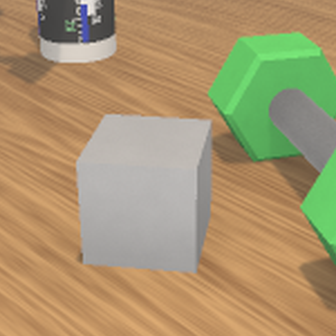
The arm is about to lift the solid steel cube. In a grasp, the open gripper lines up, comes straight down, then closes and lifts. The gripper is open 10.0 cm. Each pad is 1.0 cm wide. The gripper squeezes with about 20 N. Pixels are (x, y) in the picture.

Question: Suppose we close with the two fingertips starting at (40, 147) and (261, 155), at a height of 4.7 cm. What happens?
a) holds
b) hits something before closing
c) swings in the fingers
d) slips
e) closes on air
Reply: a
